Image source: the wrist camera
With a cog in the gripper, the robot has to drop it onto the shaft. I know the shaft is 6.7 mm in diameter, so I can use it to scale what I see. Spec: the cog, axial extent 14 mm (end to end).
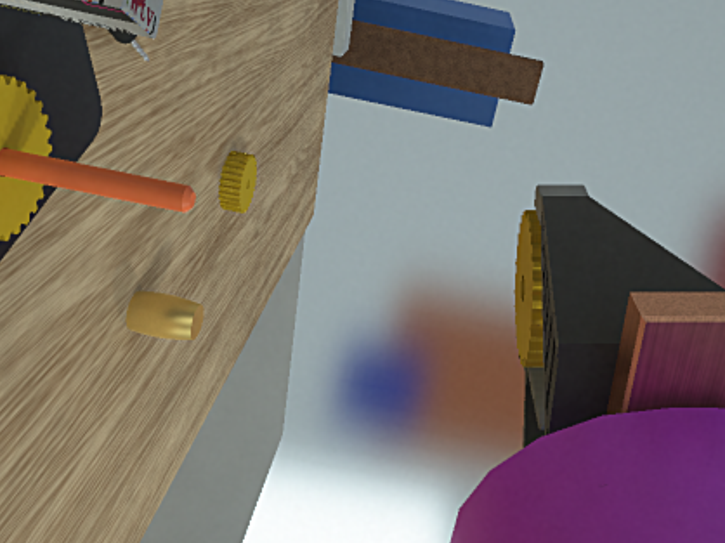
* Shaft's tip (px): [192, 200]
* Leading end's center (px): [522, 288]
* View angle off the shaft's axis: 71.8 degrees
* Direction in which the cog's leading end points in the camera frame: [-1.00, -0.01, 0.02]
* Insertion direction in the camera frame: [-0.98, -0.20, -0.04]
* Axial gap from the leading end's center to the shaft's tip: 85 mm
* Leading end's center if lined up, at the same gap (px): [531, 268]
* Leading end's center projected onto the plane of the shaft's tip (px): [196, 222]
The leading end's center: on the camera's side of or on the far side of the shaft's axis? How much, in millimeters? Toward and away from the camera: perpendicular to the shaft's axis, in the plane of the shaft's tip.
Far side, 6 mm
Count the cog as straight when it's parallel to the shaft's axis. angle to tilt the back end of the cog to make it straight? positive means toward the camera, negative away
-3.5°
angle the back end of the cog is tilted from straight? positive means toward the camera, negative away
+3.5°
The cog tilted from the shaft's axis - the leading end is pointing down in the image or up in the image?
Down
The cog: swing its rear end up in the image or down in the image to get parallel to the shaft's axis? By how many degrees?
Down, 10.7 degrees
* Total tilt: 11.2 degrees
